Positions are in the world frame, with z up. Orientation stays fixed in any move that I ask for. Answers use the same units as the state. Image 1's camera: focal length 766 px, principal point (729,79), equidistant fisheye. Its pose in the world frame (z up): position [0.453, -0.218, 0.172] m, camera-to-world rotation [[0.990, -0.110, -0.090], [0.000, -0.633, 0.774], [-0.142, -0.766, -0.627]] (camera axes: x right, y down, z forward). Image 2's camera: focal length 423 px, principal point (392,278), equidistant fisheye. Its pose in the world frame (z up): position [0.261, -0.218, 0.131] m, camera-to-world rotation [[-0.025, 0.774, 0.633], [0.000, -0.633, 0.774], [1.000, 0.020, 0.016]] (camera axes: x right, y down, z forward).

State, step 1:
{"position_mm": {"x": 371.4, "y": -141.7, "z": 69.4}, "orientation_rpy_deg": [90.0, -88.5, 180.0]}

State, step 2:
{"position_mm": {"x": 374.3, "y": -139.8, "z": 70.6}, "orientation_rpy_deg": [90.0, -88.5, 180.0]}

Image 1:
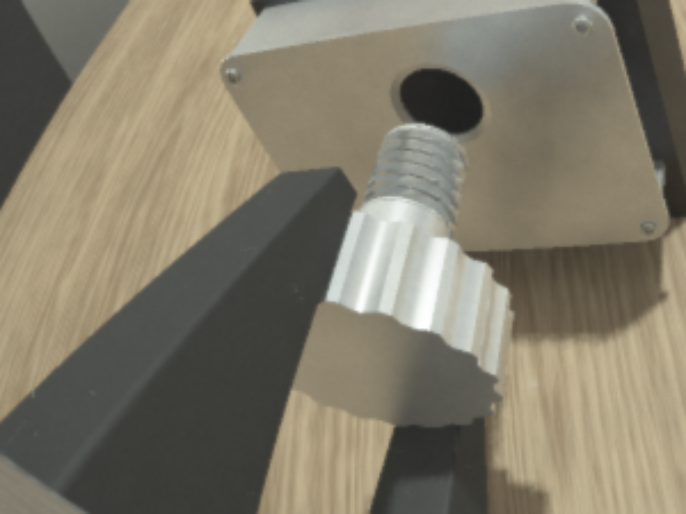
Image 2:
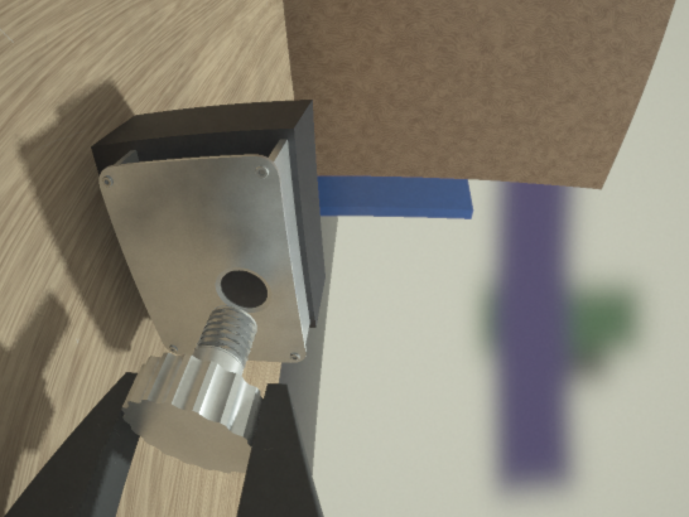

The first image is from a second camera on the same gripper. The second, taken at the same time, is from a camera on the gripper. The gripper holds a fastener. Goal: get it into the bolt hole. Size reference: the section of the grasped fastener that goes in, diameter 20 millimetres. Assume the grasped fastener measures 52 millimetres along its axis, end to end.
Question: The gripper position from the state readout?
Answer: {"x": 374.3, "y": -139.8, "z": 70.6}
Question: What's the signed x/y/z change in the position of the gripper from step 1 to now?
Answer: {"x": 2.9, "y": 1.9, "z": 1.2}
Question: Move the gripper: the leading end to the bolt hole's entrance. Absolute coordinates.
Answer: {"x": 372.6, "y": -123.5, "z": 70.4}
